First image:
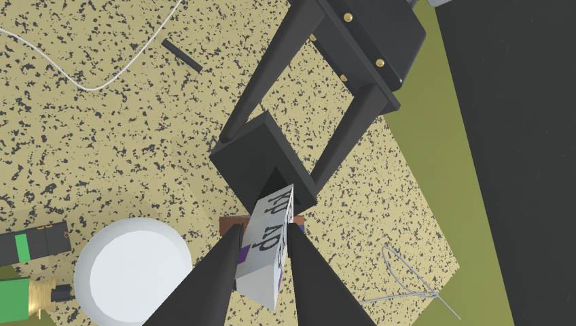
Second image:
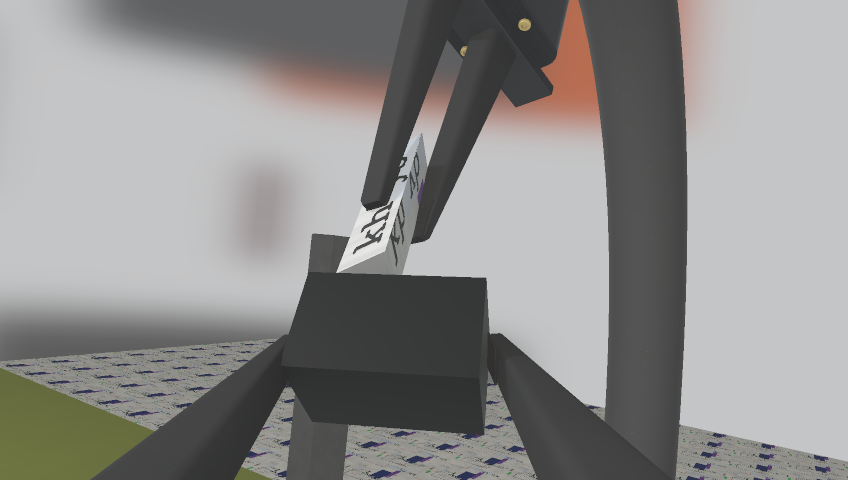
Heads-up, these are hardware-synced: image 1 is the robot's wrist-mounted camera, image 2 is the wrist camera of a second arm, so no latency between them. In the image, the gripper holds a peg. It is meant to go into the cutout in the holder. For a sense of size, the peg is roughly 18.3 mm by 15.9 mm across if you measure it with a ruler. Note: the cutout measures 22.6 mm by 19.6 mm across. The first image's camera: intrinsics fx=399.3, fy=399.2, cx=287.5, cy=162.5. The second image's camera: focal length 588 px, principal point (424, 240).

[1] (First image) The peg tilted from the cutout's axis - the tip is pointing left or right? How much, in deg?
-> right, 6°
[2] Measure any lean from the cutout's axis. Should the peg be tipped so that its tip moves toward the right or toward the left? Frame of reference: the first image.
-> Its tip should move toward the left.
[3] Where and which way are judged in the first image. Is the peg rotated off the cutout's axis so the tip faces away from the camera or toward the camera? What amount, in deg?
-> toward, 2°
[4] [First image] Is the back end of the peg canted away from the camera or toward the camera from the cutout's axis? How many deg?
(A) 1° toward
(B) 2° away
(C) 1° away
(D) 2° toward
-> B
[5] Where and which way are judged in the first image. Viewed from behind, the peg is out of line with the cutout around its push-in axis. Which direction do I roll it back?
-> Counterclockwise
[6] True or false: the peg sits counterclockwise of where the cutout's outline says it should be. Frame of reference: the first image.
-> False.
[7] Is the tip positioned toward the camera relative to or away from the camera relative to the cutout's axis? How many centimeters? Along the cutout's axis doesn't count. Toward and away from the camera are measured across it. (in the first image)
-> away, 0.06 cm
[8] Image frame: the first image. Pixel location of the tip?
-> (281, 201)
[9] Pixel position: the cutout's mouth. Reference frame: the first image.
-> (276, 192)
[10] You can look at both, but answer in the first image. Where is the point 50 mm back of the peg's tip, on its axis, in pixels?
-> (261, 271)
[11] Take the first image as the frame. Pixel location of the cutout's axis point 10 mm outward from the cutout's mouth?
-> (276, 201)
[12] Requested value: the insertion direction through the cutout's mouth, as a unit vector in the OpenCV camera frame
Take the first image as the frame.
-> [0.00, -0.33, 0.94]
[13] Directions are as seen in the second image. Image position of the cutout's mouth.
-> (373, 303)
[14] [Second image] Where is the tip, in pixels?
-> (372, 274)
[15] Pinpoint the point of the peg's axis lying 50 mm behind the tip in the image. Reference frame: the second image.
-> (406, 168)
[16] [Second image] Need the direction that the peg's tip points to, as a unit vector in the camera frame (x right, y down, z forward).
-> [-0.17, 0.67, -0.72]
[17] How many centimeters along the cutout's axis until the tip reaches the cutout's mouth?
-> 0.85 cm
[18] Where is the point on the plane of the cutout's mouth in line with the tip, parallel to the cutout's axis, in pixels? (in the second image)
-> (366, 300)
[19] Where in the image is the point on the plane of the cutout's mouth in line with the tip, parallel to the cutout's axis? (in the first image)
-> (281, 193)
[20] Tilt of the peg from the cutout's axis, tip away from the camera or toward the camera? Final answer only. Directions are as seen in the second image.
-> toward
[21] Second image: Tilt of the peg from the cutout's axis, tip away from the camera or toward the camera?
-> toward
